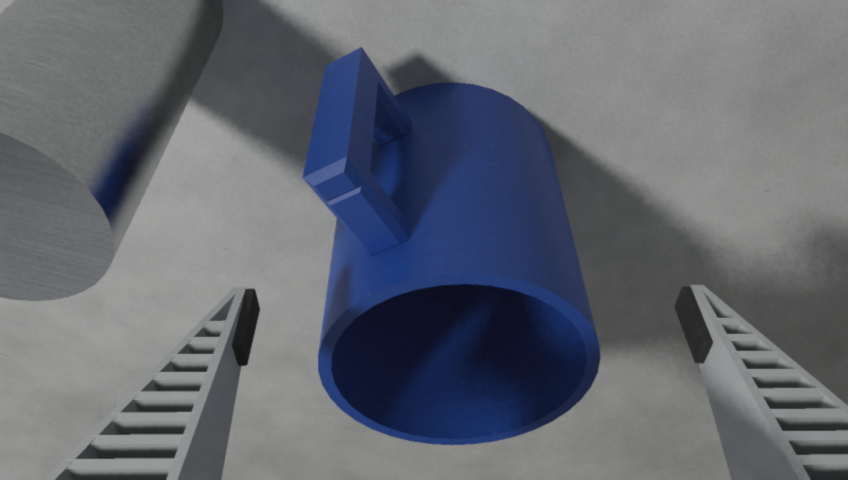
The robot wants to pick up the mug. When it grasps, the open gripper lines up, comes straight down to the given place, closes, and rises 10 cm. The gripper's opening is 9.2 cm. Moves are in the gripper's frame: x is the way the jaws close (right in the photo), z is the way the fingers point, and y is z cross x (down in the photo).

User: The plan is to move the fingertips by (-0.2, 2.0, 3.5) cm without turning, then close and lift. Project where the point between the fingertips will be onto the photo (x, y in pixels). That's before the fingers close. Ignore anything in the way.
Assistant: (452, 252)

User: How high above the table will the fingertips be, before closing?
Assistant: 5.7 cm

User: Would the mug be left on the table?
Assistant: No.

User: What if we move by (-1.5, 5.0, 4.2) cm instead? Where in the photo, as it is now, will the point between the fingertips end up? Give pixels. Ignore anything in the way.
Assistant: (408, 306)

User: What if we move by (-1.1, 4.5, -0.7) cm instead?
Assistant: (418, 436)

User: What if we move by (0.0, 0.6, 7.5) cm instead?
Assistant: (454, 129)

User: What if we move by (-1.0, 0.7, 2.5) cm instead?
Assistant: (423, 241)
